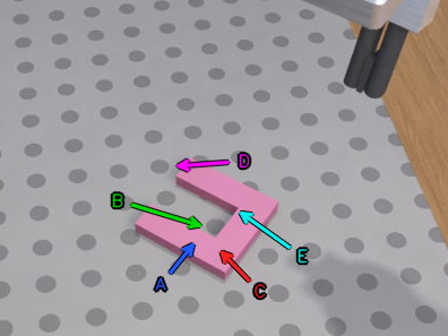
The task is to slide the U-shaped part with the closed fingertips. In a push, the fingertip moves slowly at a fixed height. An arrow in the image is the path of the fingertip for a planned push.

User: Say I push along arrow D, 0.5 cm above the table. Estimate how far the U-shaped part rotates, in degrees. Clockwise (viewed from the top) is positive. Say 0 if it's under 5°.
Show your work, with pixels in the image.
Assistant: The push goes from (227, 162) to (178, 165).
In the image, it goes mostly left.
The center of mass is at (212, 219).
The push's line passes above the center of mass.
Pushing left, above the center of mass, turns it counterclockwise.
Answer: -16
